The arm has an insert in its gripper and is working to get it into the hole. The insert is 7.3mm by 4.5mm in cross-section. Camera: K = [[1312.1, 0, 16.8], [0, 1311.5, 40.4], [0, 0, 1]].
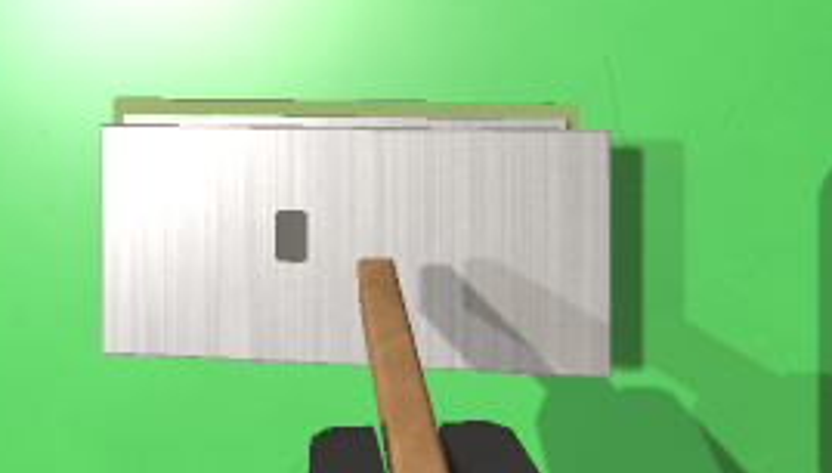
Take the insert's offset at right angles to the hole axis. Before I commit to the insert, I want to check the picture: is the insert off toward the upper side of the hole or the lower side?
It's off toward the lower side in the picture.
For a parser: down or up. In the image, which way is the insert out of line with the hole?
down
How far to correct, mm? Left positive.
10.4 mm
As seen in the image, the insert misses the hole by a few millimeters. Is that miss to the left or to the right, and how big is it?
To the right, 10.4 mm
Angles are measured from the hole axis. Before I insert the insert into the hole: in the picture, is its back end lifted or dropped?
Dropped
